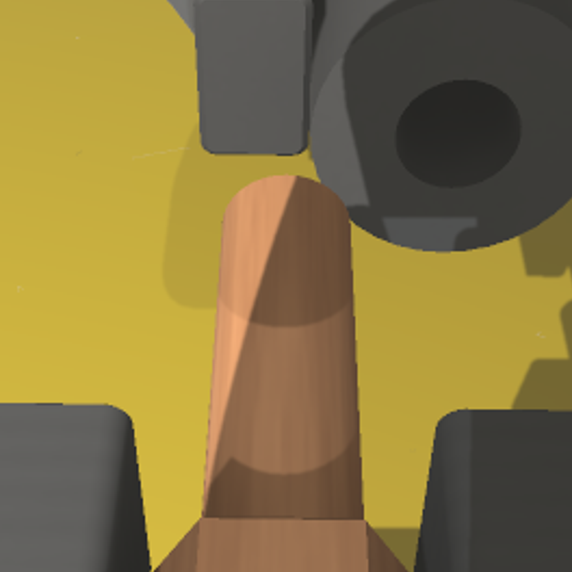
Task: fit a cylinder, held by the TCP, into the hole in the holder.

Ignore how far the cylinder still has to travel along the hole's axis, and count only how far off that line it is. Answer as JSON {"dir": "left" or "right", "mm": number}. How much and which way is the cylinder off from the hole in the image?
{"dir": "left", "mm": 11.2}
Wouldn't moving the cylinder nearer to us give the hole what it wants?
No
